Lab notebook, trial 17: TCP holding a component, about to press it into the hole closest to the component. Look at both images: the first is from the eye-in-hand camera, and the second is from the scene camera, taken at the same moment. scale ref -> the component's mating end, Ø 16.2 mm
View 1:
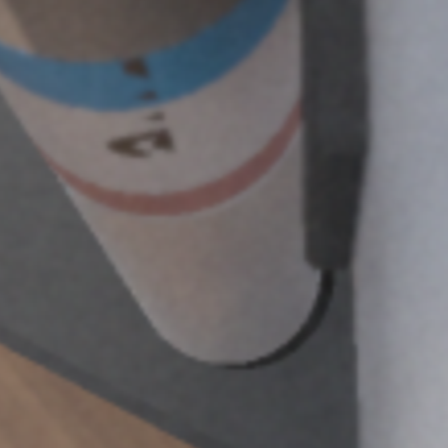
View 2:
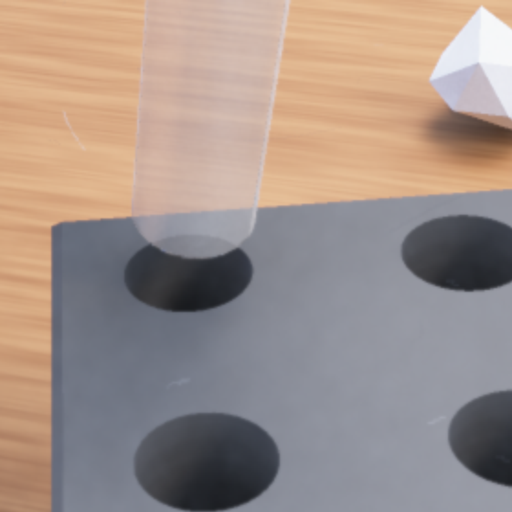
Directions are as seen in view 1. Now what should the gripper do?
Swing the component's back end 3° right and 10° toward the bottom of the picture, pivoting on its tip. Shift the component 1.0 mm right. Then push it straight in.
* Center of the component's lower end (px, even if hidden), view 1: (229, 267)
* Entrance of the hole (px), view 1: (241, 268)
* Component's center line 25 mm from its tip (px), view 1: (207, 199)
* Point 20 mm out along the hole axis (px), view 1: (239, 266)
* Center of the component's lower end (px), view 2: (192, 219)
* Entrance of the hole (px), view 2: (188, 272)
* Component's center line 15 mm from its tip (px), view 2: (203, 123)
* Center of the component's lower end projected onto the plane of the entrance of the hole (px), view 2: (194, 270)
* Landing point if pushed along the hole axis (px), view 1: (230, 268)
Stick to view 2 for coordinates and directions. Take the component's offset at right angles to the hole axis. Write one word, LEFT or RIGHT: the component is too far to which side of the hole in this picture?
RIGHT
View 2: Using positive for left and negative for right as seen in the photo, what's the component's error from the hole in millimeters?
-0.9 mm
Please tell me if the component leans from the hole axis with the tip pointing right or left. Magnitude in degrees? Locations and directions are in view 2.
7° left
